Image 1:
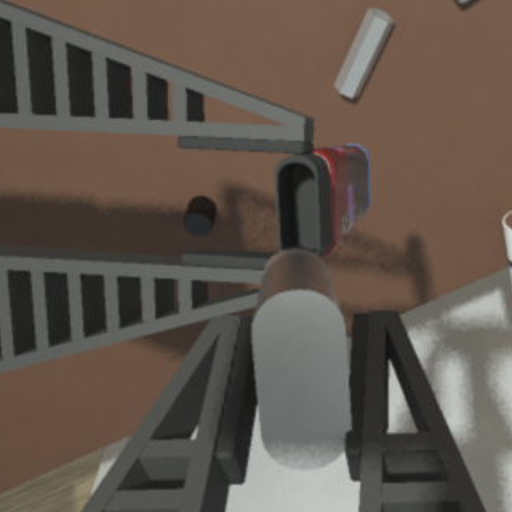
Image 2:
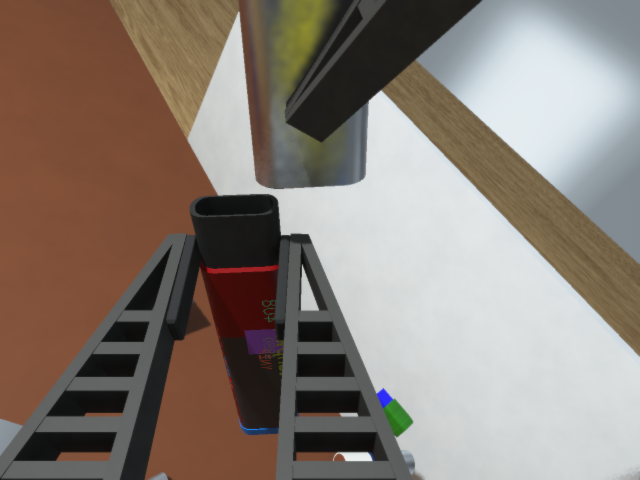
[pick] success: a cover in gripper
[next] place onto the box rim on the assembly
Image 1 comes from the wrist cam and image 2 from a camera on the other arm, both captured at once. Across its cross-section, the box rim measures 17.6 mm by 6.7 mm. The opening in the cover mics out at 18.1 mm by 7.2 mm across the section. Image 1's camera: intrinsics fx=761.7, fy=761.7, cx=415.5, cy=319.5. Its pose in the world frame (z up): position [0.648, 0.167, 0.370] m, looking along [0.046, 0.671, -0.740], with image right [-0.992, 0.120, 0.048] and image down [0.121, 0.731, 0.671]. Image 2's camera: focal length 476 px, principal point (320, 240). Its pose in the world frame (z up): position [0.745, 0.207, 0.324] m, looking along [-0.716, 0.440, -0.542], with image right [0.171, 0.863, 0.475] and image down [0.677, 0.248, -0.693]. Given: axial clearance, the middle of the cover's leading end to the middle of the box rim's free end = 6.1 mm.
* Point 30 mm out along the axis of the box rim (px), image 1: (255, 236)
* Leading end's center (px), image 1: (299, 316)
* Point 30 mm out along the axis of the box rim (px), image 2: (209, 56)
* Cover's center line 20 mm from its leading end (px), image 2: (307, 68)

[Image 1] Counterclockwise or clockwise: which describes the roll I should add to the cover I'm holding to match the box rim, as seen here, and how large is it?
Clockwise, 2°.

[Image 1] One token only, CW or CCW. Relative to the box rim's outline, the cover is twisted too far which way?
CCW
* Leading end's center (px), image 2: (310, 175)
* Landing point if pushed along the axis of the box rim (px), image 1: (305, 308)
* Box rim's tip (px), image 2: (234, 205)

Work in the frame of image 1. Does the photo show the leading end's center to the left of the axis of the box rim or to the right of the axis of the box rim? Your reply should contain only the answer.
Right
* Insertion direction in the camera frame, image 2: [0.00, 0.73, 0.69]
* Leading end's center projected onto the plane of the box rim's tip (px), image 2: (311, 200)

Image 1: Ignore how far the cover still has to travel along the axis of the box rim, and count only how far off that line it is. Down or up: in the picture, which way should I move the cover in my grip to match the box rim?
up

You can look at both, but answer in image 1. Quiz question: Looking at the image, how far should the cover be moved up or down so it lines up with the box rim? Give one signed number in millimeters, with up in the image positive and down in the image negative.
+15.4 mm

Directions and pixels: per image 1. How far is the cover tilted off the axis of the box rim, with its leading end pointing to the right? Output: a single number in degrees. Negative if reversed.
-10

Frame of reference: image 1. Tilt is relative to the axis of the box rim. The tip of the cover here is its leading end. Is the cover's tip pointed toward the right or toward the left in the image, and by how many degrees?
Toward the left, 10°
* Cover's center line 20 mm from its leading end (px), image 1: (301, 351)
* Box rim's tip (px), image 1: (297, 212)
